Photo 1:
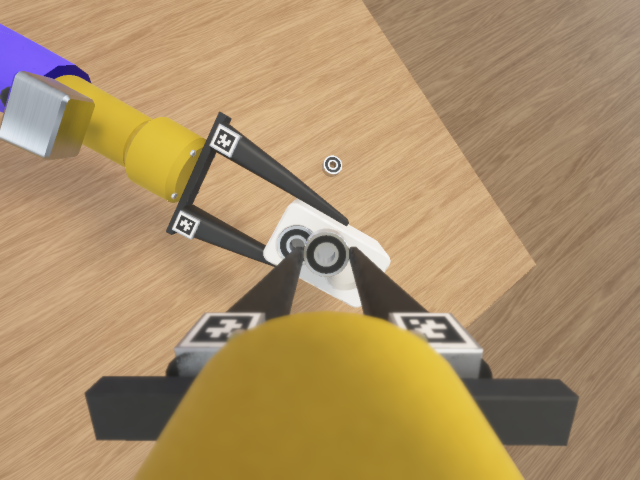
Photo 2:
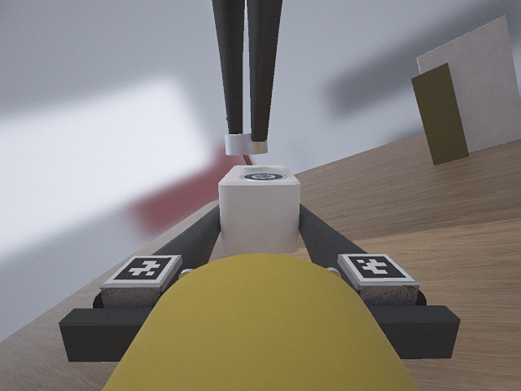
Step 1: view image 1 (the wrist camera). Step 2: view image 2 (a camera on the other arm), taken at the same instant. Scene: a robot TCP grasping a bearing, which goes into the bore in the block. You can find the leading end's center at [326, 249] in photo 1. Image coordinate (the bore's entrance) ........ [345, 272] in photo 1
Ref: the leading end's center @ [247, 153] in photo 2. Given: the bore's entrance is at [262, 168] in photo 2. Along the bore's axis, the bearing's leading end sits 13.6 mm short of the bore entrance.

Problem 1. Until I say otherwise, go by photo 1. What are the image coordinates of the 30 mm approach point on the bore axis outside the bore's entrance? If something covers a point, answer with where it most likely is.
[348, 289]

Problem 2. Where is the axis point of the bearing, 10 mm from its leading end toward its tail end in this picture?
[326, 253]

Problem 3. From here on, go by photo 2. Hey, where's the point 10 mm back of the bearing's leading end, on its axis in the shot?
[246, 138]

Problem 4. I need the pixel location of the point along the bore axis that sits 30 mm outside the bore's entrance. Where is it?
[262, 129]

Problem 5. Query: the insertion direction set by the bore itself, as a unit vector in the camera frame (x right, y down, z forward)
[0.00, 0.97, 0.24]

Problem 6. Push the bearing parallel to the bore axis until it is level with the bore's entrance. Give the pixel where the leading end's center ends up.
[247, 172]

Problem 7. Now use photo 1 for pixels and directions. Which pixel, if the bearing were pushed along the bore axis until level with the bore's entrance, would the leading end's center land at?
[326, 244]

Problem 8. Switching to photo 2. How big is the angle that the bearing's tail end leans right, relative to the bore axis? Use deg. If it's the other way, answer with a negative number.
-2.2

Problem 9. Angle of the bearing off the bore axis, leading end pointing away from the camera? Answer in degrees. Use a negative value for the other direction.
1.3

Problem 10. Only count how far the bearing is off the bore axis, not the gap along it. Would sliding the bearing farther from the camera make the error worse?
No

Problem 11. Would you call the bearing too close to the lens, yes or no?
Yes
